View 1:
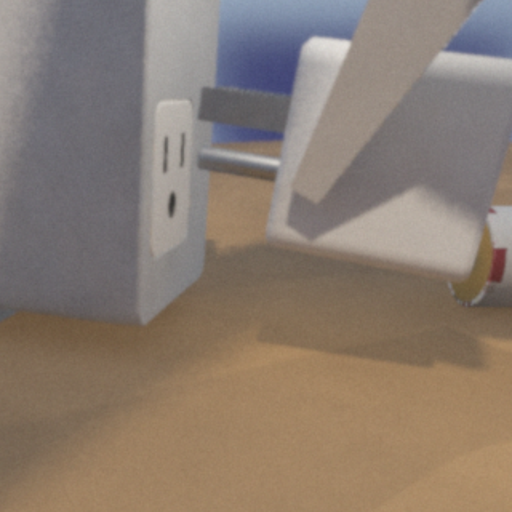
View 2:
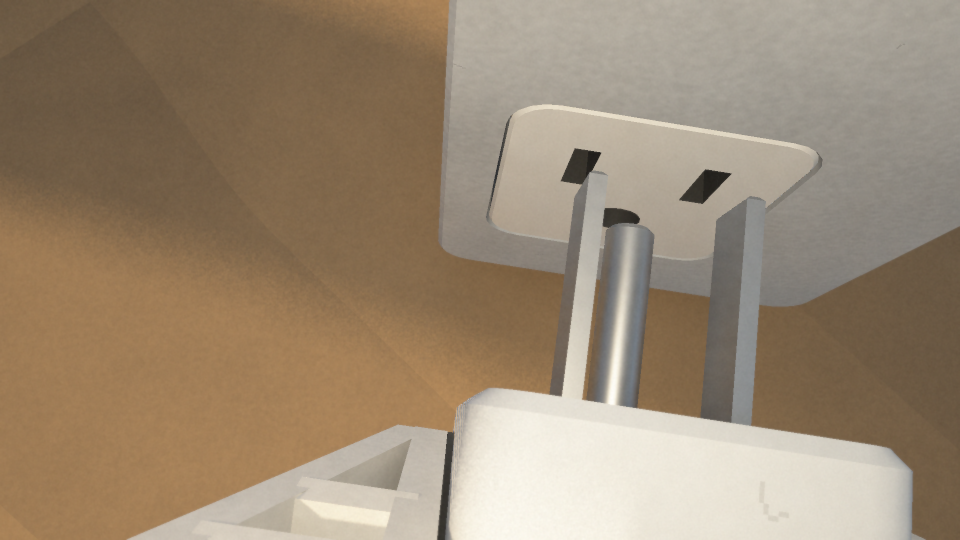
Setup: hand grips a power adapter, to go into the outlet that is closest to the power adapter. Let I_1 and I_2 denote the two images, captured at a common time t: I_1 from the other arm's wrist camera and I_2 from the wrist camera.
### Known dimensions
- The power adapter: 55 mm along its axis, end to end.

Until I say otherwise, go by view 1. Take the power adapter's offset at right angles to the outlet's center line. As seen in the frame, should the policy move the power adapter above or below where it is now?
Below
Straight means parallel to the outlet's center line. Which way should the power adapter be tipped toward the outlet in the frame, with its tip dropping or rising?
dropping
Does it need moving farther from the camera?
Yes.
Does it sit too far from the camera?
No.
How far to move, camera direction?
1.6 mm away from the camera.
